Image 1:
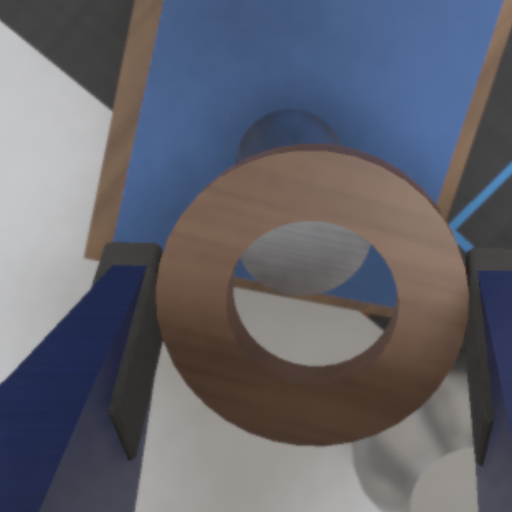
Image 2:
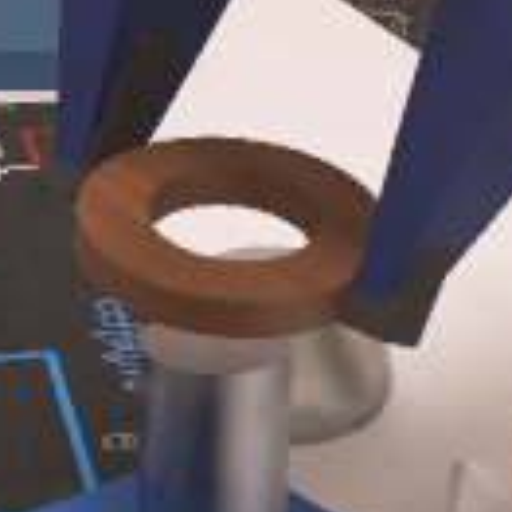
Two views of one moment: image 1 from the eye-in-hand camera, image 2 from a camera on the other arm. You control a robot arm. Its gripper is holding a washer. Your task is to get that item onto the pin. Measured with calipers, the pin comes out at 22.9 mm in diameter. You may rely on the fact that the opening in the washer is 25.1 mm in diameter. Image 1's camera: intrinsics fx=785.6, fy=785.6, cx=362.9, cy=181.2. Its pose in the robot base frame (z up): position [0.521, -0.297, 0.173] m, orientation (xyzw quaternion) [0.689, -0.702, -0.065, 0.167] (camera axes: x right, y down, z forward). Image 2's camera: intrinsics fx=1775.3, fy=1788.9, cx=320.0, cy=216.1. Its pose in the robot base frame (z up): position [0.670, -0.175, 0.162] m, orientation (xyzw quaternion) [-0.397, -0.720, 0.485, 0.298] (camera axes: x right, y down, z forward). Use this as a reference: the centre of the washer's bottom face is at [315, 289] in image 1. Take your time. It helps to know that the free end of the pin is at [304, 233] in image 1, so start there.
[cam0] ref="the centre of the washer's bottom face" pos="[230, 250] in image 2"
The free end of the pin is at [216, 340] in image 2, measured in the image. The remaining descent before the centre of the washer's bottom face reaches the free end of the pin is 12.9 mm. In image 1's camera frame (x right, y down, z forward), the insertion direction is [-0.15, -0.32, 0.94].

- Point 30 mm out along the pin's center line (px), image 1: [321, 321]
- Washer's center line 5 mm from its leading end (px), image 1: [312, 301]
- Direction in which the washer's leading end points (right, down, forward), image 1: [0.01, -0.21, 0.98]
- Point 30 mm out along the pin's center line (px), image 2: [221, 146]
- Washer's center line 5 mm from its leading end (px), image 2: [233, 221]
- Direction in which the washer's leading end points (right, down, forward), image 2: [-0.11, 0.85, 0.51]
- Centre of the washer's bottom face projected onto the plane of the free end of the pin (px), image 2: [227, 330]
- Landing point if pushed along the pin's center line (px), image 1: [308, 255]
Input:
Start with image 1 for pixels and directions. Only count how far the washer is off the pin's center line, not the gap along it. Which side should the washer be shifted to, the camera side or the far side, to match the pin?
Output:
The camera side, 4 mm.
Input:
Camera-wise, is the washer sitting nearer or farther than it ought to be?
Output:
farther
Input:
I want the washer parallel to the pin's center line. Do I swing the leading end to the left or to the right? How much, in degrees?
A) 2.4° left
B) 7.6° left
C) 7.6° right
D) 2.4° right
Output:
B
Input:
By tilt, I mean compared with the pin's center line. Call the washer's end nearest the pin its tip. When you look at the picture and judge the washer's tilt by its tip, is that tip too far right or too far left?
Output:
The tip is too far right.
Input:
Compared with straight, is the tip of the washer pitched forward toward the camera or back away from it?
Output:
The tip is pitched back away from the camera.
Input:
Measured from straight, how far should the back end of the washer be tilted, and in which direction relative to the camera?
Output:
8.2°, away from the camera
